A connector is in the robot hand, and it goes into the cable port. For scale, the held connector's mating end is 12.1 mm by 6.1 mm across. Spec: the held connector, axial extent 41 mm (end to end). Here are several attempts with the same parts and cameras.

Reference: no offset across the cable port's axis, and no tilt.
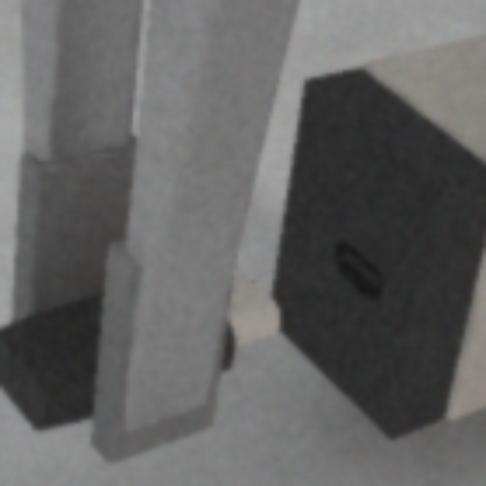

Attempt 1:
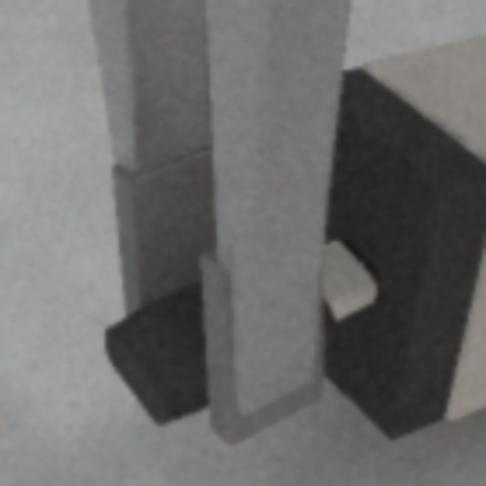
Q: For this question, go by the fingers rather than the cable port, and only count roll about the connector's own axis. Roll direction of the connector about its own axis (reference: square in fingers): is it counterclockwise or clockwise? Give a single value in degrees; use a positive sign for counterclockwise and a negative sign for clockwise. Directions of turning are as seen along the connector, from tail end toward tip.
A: -9

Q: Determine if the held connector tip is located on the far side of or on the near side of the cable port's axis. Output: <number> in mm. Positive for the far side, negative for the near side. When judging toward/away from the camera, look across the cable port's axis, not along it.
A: 0.0

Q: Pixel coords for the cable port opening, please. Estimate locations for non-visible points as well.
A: [358, 269]

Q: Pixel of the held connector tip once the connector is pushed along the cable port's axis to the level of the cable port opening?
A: [357, 269]
